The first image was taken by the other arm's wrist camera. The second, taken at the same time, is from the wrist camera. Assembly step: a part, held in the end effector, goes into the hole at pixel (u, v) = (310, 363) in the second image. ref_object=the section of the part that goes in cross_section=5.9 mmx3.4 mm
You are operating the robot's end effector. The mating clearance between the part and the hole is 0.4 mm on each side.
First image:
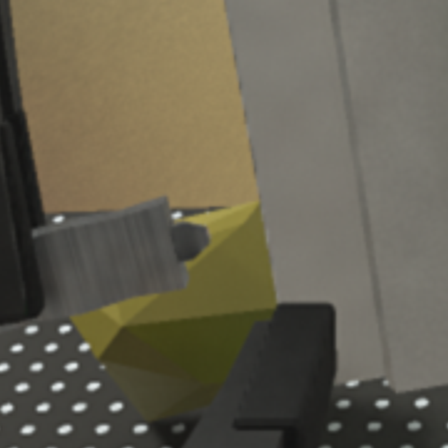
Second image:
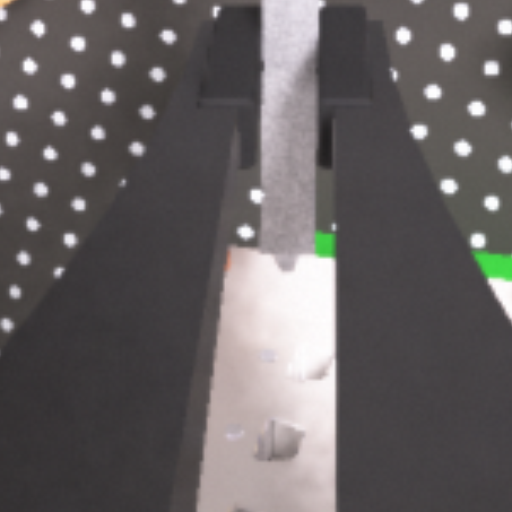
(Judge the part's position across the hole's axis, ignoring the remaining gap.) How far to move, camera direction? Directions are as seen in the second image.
5.8 mm toward the camera.
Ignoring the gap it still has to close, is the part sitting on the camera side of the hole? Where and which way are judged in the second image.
No
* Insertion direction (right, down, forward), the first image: [0.98, -0.15, 0.10]
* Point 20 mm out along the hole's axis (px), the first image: (126,202)
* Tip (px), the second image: (287,268)
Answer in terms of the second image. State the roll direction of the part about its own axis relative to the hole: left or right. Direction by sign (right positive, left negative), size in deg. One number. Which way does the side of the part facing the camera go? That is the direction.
+13
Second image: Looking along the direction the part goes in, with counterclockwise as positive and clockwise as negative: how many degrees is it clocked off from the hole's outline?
13°
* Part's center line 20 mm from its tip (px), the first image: (70,267)
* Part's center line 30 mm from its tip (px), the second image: (291,26)
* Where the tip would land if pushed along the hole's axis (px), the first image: (271,223)
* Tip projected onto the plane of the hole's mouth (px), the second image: (288,334)
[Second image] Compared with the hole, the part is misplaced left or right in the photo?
Left
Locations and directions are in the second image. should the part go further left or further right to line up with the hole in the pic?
further right
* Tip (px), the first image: (208,233)
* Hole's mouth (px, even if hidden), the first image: (265,180)
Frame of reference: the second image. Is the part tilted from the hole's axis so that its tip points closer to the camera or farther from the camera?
Closer
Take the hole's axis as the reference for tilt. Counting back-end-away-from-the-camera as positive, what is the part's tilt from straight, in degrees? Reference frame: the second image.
5 degrees
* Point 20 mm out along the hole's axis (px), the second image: (310,209)
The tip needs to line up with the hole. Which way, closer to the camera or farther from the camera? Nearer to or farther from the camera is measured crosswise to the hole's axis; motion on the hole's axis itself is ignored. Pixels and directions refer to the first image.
Farther
